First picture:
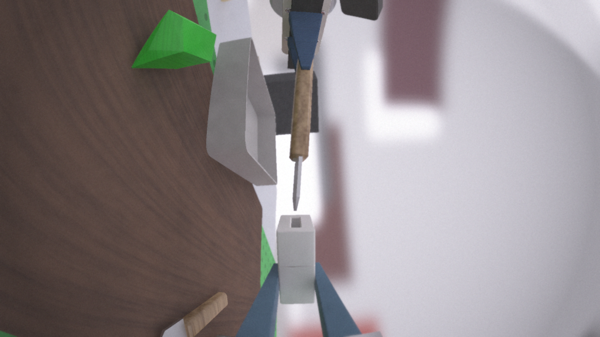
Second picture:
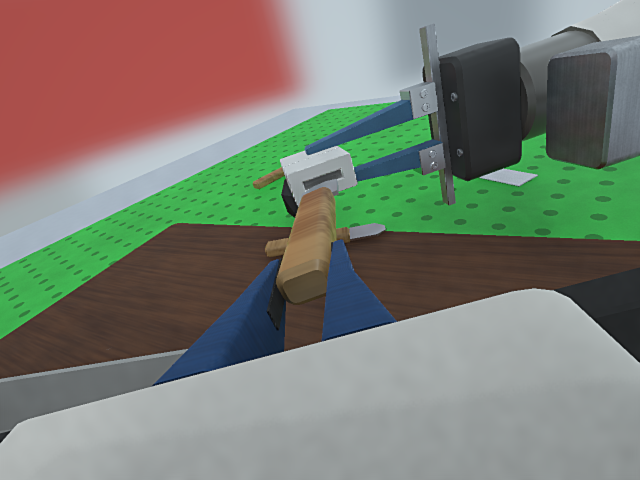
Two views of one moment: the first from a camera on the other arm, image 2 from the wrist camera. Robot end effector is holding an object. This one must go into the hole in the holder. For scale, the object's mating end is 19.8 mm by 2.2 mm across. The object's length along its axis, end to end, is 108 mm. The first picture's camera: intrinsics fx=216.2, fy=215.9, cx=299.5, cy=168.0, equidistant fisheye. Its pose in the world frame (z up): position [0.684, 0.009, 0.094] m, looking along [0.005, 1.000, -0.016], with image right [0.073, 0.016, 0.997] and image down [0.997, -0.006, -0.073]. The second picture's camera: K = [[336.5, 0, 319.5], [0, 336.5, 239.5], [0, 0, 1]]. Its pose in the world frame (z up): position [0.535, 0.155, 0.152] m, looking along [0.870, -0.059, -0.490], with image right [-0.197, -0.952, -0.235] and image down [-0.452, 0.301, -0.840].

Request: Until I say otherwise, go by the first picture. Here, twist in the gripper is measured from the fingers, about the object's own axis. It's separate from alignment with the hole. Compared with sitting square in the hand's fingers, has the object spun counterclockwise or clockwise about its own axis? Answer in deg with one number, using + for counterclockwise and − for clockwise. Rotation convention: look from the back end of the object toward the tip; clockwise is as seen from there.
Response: 4
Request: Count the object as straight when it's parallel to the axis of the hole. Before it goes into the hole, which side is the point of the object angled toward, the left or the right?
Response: It's angled toward the left.
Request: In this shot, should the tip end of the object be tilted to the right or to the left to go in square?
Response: It should be tilted to the right.
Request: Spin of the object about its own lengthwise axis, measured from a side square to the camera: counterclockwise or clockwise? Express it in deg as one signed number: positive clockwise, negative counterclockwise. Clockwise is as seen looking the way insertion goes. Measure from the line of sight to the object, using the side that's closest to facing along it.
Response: -8
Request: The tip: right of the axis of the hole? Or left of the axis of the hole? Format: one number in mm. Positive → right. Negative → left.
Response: -0.2
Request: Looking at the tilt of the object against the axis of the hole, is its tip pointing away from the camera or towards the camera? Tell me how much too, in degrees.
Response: Towards, 12 deg
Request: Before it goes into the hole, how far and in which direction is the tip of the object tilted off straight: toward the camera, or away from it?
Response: 12° toward the camera
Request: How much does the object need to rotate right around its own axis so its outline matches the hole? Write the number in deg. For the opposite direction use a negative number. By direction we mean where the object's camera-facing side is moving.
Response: -7
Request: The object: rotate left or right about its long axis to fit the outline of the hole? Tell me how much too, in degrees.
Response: Left, 7 deg
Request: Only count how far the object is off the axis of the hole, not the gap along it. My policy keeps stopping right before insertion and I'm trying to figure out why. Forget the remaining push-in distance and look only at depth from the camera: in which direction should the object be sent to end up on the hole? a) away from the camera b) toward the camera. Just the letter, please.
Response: b
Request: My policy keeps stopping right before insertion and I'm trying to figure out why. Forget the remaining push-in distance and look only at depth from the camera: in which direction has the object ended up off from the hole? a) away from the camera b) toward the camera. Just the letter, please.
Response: a
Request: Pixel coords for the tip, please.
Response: [295, 211]
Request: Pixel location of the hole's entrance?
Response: [295, 221]
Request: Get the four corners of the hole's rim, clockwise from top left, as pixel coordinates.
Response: [291, 217], [299, 216], [300, 227], [291, 227]
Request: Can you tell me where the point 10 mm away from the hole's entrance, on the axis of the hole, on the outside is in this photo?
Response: [295, 204]
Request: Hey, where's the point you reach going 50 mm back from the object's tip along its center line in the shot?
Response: [300, 130]
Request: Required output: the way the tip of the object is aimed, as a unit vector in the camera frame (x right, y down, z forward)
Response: [-0.06, 0.98, -0.20]
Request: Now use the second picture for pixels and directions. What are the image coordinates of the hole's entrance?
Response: [323, 180]
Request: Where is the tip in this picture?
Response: [320, 184]
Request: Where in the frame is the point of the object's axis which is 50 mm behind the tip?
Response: [316, 213]
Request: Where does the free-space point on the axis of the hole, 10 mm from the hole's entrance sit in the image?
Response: [326, 184]
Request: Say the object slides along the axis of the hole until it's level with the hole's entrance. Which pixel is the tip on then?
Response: [318, 182]
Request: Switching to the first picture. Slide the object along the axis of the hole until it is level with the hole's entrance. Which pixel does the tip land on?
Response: [295, 220]
